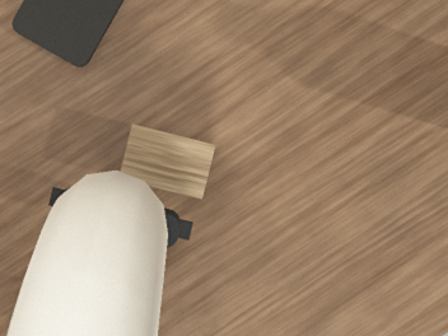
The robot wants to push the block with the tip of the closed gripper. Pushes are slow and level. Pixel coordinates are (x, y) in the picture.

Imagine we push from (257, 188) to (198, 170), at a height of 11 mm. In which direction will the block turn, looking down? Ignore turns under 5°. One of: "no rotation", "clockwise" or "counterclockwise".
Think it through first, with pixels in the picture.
In the picture, it goes mostly left.
The center of mass is at (167, 161).
The push's line passes through the center of mass.
Pushing left, through the center of mass, slides it with almost no turn.
Answer: no rotation
